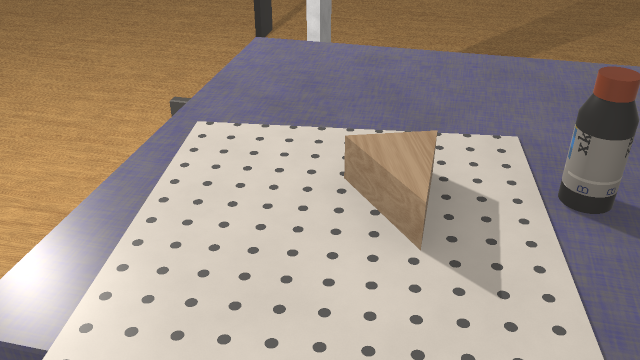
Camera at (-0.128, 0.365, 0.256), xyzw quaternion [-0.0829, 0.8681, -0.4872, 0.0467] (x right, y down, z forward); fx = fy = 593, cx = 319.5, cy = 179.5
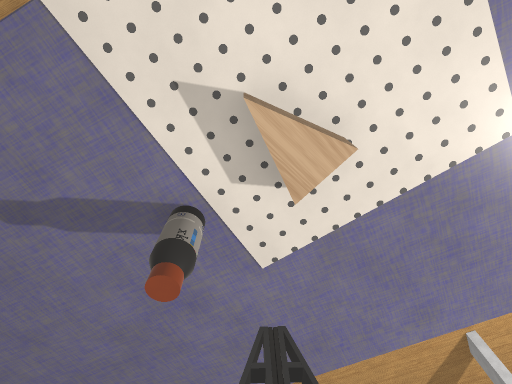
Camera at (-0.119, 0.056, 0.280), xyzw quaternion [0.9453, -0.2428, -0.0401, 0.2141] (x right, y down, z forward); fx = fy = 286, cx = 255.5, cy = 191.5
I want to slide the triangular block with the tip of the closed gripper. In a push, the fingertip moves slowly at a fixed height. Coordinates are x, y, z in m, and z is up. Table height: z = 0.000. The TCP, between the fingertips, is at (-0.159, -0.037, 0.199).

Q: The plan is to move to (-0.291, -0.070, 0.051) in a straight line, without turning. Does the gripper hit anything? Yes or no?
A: Yes
